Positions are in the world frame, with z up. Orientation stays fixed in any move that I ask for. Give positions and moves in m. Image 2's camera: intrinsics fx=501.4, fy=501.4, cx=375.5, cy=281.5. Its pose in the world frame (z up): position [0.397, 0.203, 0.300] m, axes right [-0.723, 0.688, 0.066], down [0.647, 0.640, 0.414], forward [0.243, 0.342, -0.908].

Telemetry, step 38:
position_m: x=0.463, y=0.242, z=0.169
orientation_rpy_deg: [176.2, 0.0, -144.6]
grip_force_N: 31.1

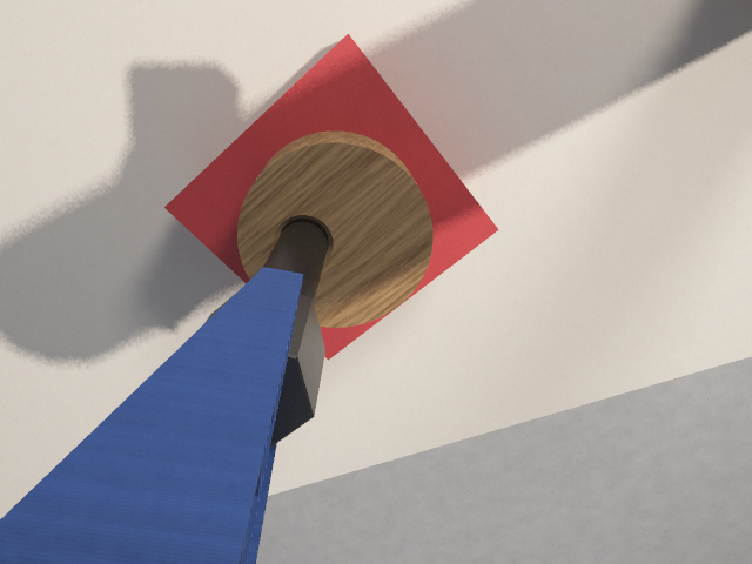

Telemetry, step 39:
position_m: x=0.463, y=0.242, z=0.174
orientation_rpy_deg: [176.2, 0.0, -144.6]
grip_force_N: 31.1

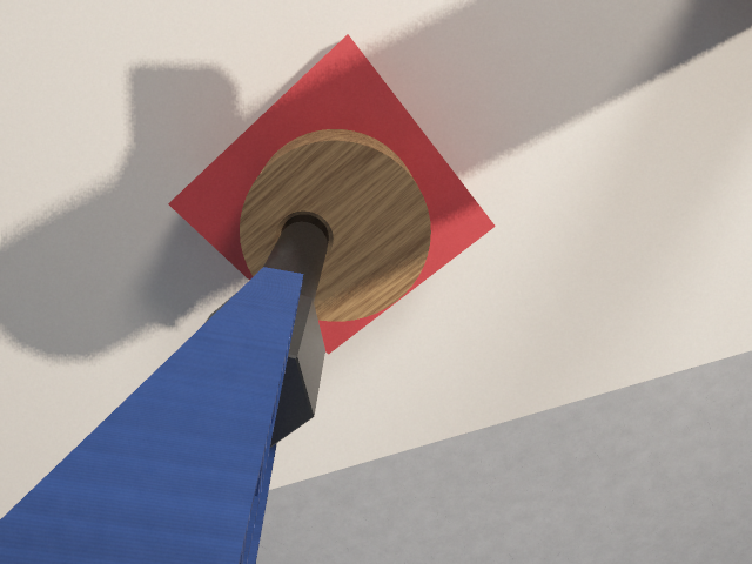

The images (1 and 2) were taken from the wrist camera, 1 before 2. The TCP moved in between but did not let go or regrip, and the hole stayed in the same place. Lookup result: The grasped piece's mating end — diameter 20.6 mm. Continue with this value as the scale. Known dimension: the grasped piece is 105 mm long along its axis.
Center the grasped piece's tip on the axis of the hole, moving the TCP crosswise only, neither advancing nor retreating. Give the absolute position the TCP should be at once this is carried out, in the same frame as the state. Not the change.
x=0.463, y=0.242, z=0.174
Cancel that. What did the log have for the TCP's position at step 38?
x=0.463, y=0.242, z=0.169
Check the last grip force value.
31.1 N
